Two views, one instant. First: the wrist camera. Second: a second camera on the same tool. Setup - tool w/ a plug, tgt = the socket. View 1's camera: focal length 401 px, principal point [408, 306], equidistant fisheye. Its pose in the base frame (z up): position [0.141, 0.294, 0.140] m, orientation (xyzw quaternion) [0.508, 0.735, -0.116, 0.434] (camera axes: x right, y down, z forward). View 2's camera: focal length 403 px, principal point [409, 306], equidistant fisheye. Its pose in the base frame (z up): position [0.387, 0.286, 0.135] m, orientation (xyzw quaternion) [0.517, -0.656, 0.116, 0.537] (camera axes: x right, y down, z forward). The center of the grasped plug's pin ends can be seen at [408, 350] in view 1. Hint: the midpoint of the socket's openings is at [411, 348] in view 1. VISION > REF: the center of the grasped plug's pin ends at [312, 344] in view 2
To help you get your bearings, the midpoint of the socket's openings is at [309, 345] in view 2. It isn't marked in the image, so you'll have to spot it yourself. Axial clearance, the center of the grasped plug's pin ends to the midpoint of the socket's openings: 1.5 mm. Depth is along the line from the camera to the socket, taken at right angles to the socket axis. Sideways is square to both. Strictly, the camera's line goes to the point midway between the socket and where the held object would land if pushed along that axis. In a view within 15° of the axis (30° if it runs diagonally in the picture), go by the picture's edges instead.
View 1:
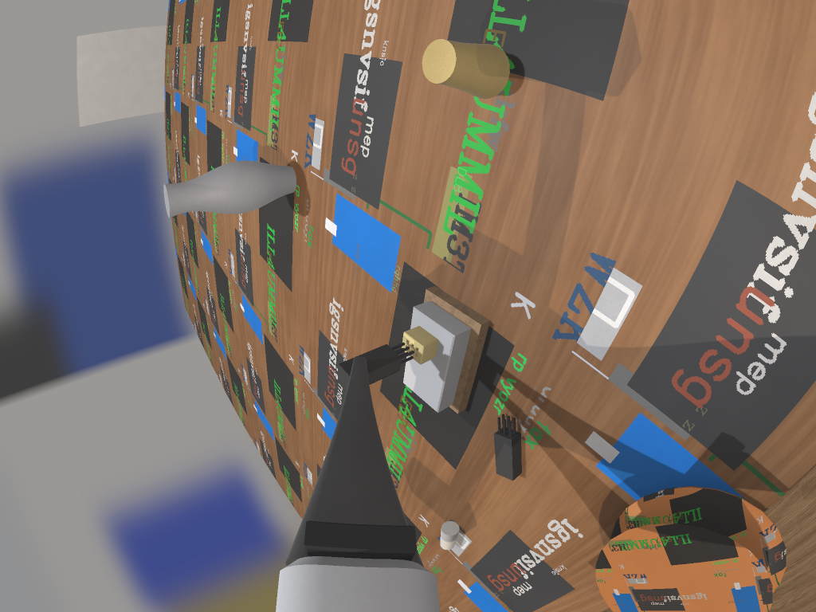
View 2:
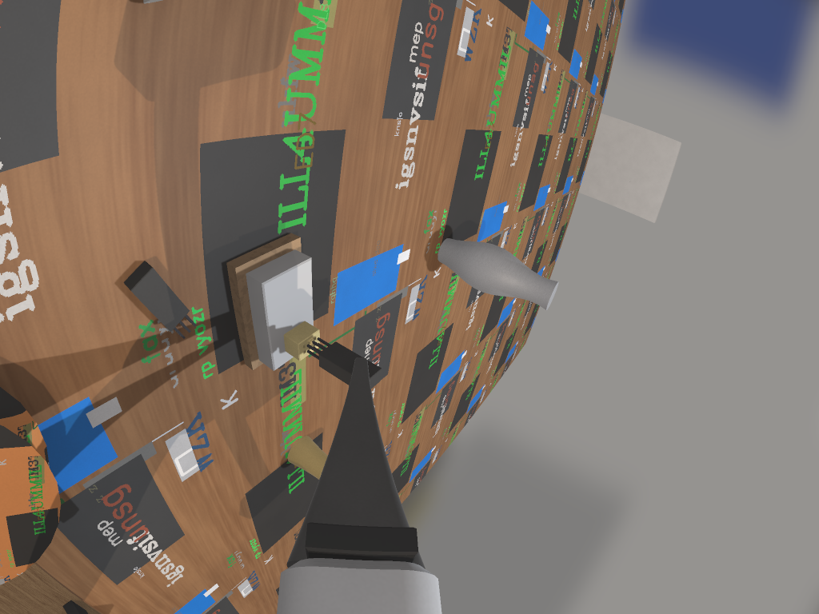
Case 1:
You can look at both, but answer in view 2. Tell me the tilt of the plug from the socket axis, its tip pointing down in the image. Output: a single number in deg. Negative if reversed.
0
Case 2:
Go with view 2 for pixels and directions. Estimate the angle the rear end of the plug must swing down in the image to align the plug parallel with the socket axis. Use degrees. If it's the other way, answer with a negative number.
0
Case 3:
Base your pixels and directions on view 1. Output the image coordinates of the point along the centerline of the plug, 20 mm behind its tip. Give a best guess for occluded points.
[375, 365]
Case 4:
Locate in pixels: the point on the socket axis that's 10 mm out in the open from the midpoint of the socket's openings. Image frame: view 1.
[395, 355]
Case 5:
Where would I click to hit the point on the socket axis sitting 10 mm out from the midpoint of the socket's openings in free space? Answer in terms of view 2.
[325, 355]
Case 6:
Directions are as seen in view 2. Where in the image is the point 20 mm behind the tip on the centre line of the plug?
[344, 364]
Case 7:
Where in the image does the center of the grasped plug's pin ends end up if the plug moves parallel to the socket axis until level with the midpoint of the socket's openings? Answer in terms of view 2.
[310, 343]
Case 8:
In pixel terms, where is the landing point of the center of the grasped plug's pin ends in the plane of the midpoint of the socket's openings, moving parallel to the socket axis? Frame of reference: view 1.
[410, 349]
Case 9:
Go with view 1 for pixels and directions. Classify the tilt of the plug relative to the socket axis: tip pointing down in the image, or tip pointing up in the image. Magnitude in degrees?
0°
